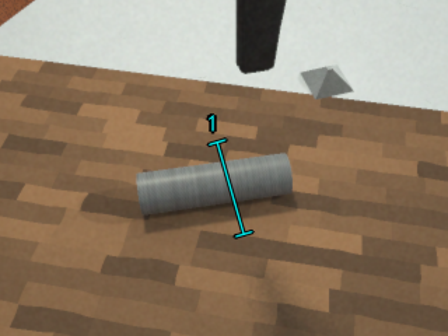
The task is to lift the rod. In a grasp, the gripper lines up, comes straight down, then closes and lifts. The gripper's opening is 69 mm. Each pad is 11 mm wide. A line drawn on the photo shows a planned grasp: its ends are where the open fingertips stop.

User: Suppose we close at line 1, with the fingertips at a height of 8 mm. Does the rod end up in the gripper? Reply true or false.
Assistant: true
